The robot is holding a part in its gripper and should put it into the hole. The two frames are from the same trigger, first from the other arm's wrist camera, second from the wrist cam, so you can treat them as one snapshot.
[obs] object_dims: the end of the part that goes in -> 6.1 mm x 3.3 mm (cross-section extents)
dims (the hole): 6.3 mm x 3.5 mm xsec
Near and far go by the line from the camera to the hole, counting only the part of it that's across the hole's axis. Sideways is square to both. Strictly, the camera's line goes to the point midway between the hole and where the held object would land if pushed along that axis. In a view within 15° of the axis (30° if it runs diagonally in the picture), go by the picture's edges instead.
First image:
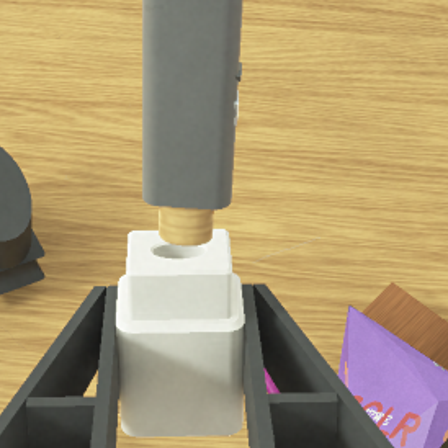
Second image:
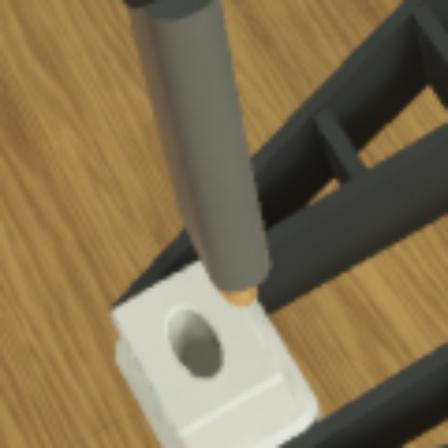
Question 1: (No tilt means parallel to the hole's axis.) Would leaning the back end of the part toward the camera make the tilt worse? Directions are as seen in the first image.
Yes
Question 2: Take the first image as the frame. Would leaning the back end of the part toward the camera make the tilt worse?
Yes
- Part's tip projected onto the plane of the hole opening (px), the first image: [186, 272]
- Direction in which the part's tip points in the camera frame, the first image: [-0.02, 0.85, 0.53]
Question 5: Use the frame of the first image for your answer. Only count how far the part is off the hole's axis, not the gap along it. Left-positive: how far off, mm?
-0.8 mm
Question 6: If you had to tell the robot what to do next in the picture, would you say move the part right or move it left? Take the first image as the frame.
I'd say move it left.
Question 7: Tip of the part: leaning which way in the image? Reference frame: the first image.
Left
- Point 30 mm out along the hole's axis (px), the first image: [174, 12]
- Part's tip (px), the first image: [185, 237]
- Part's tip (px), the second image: [233, 275]
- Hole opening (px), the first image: [178, 249]
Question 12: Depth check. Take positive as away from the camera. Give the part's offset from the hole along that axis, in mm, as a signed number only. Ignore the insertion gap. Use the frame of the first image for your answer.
-4.9
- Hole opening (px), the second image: [194, 341]
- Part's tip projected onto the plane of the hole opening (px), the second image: [244, 302]
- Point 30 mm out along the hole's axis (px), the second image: [90, 142]
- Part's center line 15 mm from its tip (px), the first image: [188, 125]
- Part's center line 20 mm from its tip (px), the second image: [196, 116]
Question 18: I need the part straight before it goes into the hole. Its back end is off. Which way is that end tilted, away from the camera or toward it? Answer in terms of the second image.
Away from the camera.
